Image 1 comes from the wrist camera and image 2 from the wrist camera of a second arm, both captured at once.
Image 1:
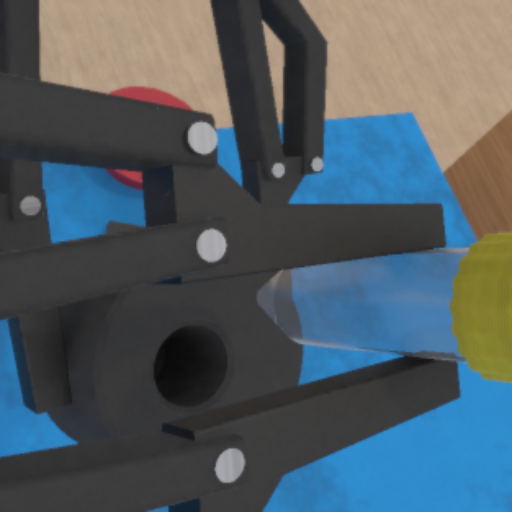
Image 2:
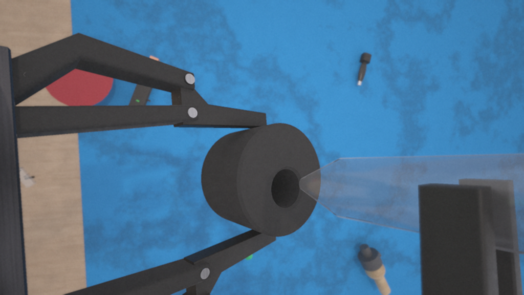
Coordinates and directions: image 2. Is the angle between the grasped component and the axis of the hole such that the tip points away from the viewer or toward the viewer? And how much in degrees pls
0.7 deg toward

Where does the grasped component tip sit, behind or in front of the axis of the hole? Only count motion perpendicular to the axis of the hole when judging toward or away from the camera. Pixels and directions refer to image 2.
In front

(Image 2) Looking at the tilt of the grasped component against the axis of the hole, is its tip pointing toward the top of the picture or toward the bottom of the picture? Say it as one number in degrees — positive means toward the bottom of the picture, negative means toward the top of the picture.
0.1

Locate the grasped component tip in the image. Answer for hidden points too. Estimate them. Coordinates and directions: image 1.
(265, 296)

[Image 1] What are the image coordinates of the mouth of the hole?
(194, 366)

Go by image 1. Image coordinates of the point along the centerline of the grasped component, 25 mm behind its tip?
(331, 299)

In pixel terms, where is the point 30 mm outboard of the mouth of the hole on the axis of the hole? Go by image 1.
(259, 375)

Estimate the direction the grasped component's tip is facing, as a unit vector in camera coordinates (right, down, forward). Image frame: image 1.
[-0.71, 0.08, 0.70]

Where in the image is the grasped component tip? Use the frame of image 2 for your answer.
(303, 183)

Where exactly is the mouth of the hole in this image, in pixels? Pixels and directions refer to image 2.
(287, 188)

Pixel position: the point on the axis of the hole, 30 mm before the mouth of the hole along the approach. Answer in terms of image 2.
(335, 194)

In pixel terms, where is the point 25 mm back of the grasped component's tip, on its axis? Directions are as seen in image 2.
(362, 188)

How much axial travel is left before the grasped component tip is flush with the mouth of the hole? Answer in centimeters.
2.74 cm

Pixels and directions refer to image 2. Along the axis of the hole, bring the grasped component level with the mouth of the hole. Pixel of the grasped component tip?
(262, 180)

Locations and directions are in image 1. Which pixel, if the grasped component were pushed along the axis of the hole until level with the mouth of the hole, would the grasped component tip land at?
(206, 295)
